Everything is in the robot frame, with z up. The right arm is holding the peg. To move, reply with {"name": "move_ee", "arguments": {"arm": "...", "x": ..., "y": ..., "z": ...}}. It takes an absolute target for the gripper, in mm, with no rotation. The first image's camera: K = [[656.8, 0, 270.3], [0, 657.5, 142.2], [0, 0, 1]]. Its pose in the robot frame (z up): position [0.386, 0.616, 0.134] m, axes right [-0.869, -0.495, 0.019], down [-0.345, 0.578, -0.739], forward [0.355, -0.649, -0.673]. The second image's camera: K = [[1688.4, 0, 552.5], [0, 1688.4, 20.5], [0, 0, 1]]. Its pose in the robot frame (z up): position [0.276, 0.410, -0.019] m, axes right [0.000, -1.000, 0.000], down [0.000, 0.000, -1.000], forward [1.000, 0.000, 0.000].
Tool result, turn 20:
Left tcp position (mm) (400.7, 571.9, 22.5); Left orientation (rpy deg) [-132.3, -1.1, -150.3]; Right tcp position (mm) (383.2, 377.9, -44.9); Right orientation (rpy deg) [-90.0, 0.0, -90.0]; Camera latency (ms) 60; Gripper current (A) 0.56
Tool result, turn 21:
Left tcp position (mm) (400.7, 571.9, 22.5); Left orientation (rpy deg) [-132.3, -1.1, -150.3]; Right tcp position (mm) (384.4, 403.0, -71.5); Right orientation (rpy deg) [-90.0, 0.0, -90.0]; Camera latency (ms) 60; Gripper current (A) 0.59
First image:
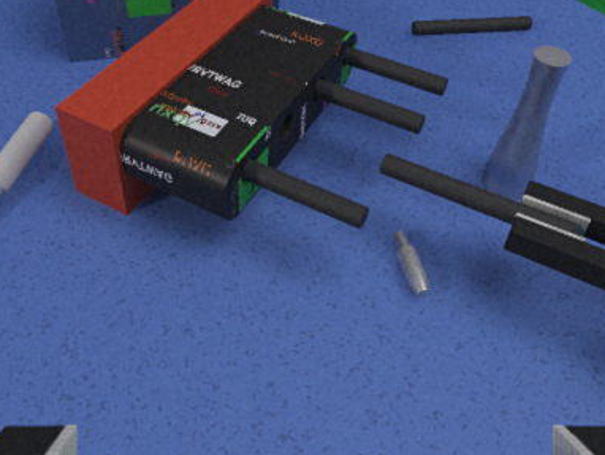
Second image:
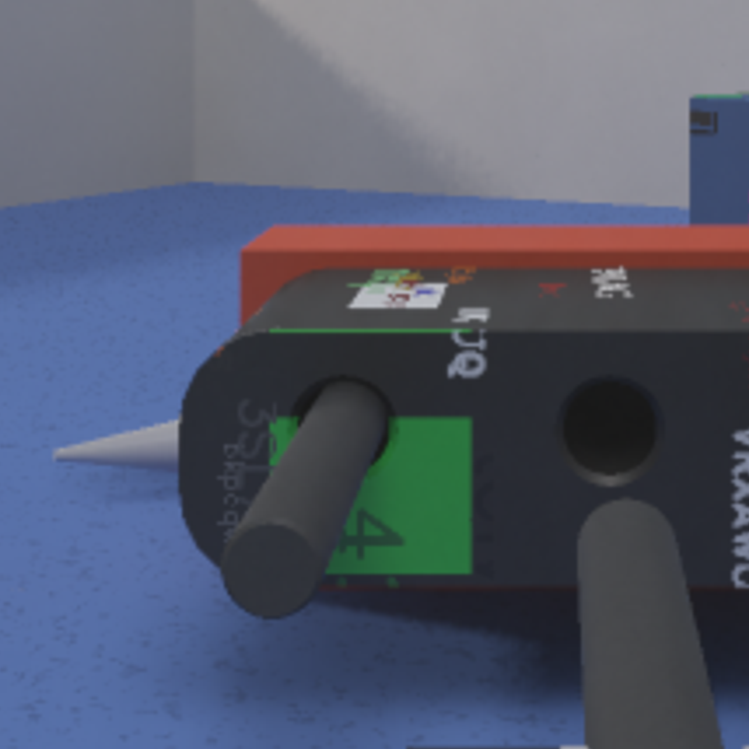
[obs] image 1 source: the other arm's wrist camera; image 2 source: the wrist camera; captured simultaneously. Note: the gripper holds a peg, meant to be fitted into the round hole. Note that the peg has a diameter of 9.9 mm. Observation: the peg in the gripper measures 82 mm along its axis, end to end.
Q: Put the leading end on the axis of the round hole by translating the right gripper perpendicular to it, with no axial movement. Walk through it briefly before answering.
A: Now at (384.4, 403.0, -71.5)
Move by (0.0, 0.0, -0.4)
x: 384.4 + 0.0 = 384.4
y: 403.0 + 0.0 = 403.0
z: -71.5 - 0.4 = -71.9
Final answer: {"name": "move_ee", "arguments": {"arm": "right", "x": 384.4, "y": 403.0, "z": -71.9}}

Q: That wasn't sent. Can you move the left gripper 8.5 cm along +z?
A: {"name": "move_ee", "arguments": {"arm": "left", "x": 400.7, "y": 571.9, "z": 107.5}}
